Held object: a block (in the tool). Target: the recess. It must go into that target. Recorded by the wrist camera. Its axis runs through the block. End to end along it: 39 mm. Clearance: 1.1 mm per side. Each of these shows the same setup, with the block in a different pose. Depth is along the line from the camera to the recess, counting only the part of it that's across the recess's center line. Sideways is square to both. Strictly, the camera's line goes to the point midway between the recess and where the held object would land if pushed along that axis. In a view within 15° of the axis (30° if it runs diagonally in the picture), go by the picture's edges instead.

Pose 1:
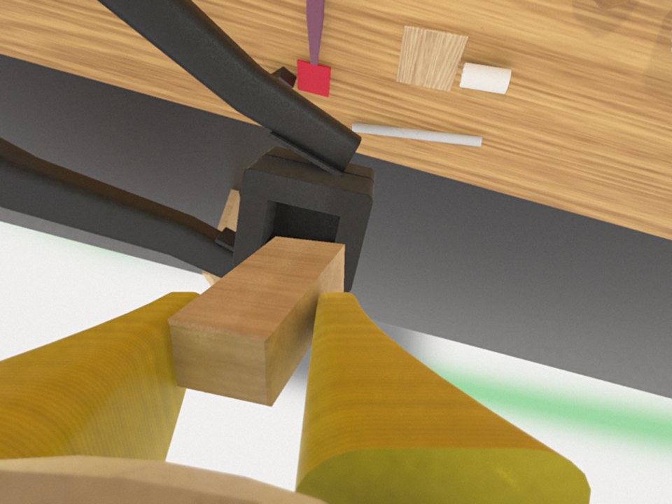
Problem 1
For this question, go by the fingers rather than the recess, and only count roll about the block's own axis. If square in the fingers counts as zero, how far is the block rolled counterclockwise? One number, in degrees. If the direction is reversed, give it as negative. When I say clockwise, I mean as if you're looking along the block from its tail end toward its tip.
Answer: -1
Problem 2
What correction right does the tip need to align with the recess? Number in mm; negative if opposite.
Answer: -5.0
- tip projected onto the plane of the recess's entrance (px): [318, 241]

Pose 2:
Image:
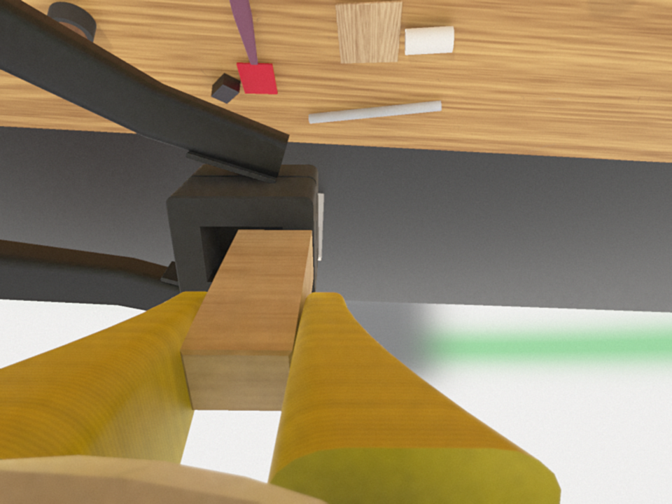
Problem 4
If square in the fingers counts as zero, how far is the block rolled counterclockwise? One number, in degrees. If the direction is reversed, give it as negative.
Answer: 1
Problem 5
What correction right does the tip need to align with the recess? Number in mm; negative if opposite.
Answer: -6.6
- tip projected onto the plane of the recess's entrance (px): [278, 249]

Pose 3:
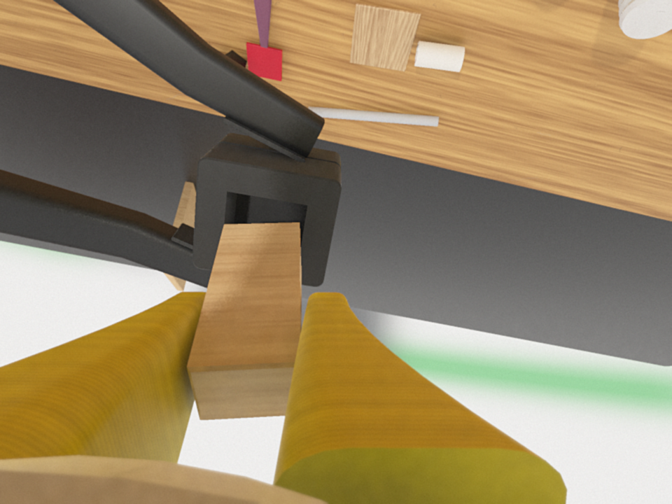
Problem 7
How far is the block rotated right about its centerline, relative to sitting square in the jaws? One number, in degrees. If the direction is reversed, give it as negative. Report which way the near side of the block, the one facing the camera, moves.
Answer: 0
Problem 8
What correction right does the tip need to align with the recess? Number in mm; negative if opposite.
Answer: -1.4
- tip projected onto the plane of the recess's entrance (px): [268, 233]
